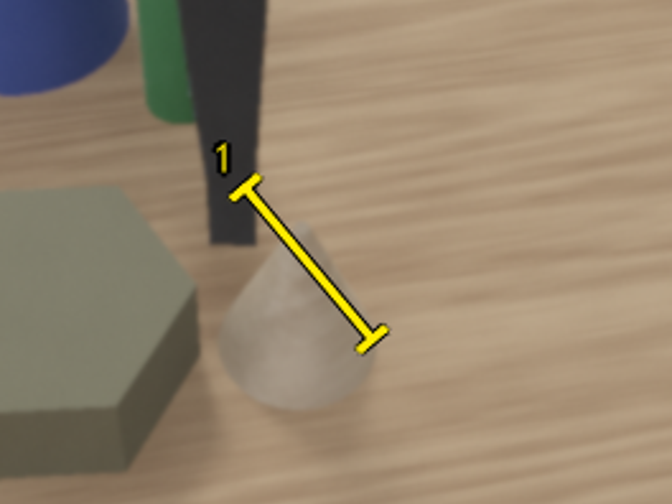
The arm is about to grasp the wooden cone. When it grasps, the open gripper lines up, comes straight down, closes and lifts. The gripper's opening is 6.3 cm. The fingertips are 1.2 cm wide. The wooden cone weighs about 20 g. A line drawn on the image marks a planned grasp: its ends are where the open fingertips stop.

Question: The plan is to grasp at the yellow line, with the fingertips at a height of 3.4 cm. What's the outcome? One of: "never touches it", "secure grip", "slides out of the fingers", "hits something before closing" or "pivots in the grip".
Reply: secure grip
